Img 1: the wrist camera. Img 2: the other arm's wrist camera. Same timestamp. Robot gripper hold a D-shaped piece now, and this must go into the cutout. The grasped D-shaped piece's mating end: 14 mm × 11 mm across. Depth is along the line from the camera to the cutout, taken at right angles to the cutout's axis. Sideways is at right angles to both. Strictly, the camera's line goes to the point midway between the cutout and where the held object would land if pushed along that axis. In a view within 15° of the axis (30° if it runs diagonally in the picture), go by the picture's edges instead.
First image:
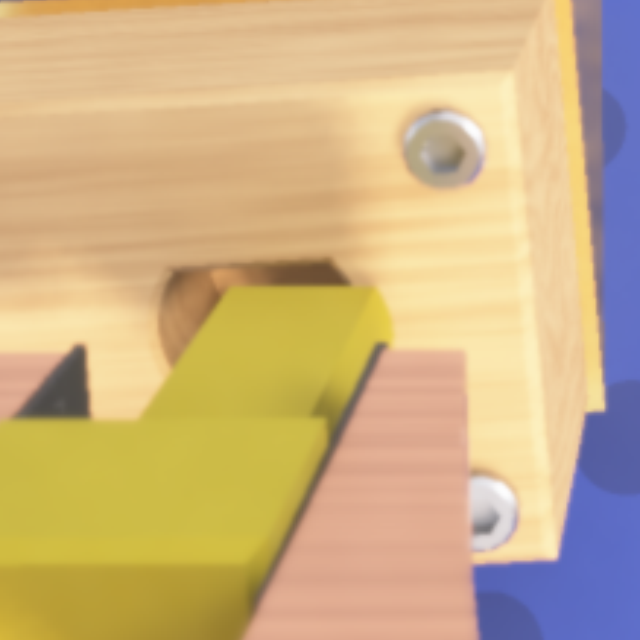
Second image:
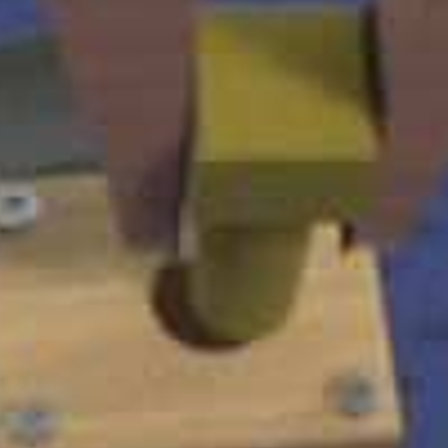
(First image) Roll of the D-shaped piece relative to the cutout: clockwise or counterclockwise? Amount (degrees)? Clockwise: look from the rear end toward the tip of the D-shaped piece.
clockwise, 3.3°
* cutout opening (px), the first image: (256, 330)
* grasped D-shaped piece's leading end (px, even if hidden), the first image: (307, 331)
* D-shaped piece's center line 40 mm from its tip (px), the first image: (156, 597)
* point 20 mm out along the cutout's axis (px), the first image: (184, 443)
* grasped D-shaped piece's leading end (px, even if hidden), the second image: (243, 293)
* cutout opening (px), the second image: (212, 294)
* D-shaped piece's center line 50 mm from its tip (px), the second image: (278, 86)
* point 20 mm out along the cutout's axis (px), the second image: (222, 220)
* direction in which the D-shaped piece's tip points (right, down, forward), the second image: [-0.11, 0.33, 0.94]
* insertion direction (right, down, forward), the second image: [-0.11, 0.33, 0.94]
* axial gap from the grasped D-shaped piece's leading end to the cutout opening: 0.1 mm
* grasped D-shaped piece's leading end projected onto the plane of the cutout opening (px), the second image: (243, 293)
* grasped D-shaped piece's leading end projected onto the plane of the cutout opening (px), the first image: (307, 330)
